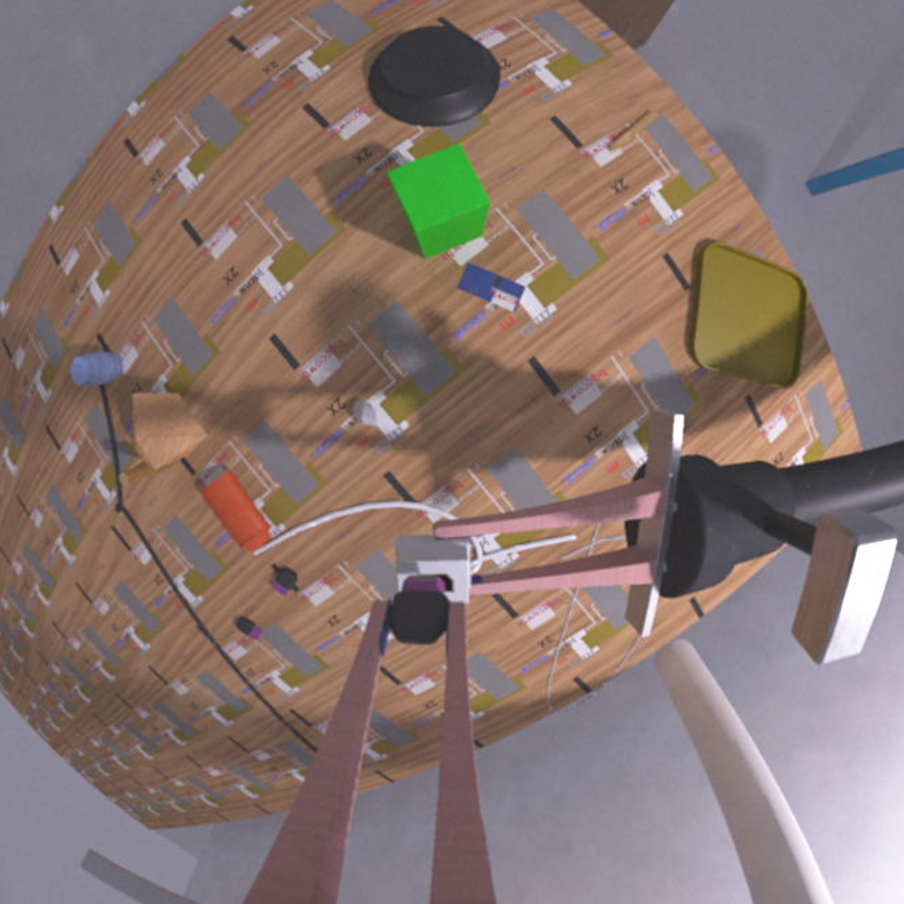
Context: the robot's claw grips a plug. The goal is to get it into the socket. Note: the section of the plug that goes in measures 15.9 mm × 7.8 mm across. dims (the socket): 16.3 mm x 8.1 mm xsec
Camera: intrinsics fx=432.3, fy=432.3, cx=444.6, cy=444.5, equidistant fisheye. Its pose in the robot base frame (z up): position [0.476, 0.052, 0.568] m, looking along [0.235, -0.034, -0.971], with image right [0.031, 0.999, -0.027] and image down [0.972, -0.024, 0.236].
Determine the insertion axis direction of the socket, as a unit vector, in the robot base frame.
[0.01, -0.03, -1.00]

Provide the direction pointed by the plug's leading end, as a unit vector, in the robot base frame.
[-0.11, 0.02, -0.99]

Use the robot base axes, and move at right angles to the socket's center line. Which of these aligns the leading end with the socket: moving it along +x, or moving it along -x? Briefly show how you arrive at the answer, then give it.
Move right ≈ 3.6 mm, along [0.09, 1.00, -0.03]
Move farther from the camera ≈ 5.9 mm, along [1.00, -0.09, 0.01]
x: 3.6 × 0.09 + 5.9 × 1.0 = 6.2 mm
Final answer: +x

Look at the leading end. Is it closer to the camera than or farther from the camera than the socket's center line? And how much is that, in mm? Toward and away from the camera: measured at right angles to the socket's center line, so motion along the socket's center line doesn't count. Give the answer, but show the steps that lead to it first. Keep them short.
Leading end at [423, 583], socket at [432, 583]
Gap along the axis ≈ 10.0 mm
Pushed straight in, it lands at [424, 570]
Its miss has a component of 12.4 px closer to the camera
Scale that way ≈ 2.09 px/mm
Offset = 12.4 / 2.09 = 5.9 mm
Final answer: Closer, 5.9 mm

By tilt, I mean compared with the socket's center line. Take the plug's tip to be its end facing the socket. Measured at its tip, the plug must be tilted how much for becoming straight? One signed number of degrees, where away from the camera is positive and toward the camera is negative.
+7°

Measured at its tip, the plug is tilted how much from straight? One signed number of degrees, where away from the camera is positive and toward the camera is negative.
-7°

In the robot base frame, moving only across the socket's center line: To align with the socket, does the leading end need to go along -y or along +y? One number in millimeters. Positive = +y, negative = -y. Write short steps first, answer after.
Move right ≈ 3.6 mm, along [0.09, 1.00, -0.03]
Move farther from the camera ≈ 5.9 mm, along [1.00, -0.09, 0.01]
y: 3.6 × 1.0 + 5.9 × -0.09 = 3.1 mm
Final answer: 3.1

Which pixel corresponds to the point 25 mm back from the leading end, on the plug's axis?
[417, 628]

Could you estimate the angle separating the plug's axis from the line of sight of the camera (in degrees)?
39°

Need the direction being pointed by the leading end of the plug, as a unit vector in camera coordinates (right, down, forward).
[0.04, -0.34, 0.94]

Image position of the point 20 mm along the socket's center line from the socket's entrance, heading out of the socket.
[431, 611]

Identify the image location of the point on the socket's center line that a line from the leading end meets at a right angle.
[432, 596]

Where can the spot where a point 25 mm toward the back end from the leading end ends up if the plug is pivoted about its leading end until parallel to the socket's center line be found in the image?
[420, 621]

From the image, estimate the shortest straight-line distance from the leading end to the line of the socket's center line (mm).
7.0 mm
